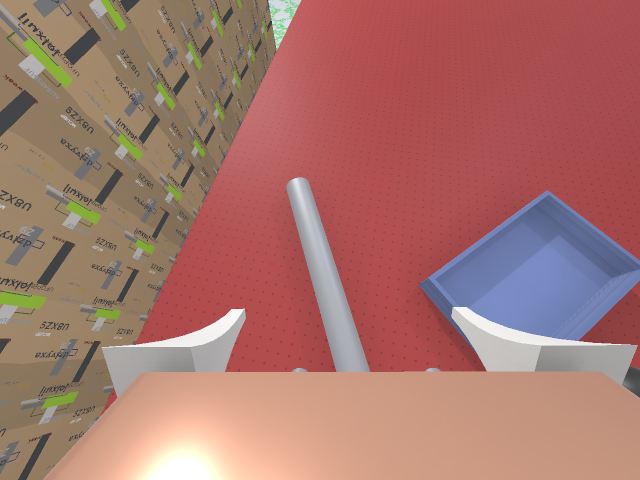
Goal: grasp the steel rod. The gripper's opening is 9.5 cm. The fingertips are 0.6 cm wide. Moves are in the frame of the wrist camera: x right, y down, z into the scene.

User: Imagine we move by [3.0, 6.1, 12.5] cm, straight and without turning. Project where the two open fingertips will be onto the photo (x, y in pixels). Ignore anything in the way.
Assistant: [315, 336] and [412, 335]

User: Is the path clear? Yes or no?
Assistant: No

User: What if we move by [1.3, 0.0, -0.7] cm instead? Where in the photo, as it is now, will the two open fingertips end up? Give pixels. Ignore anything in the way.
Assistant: [269, 318] and [491, 317]

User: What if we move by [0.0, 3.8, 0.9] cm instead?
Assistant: [251, 383] and [441, 383]
